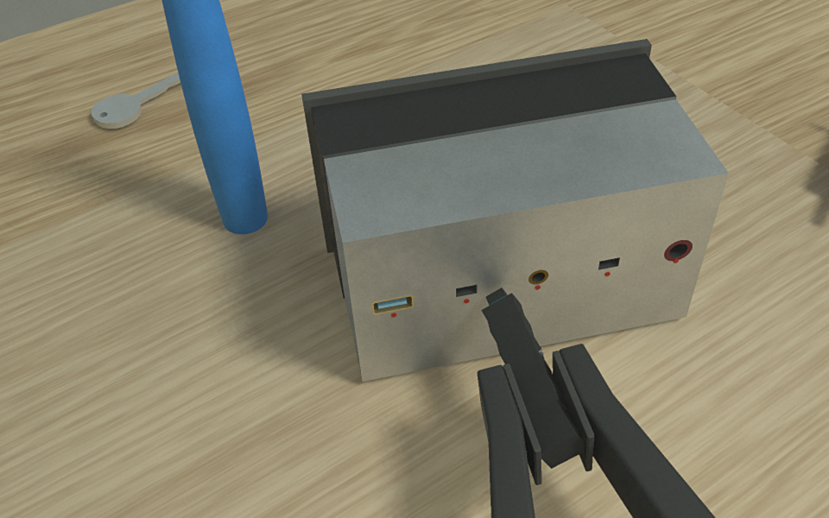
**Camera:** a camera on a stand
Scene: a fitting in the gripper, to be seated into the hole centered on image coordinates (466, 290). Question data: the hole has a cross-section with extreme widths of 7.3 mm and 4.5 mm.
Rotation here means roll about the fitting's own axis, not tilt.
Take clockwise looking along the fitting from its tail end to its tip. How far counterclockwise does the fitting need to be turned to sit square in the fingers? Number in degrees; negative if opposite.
-22

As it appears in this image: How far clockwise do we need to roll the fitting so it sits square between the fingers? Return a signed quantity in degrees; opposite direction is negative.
22

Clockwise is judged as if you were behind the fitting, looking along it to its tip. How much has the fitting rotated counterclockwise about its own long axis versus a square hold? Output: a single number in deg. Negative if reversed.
22

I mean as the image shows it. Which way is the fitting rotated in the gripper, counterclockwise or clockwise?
counterclockwise
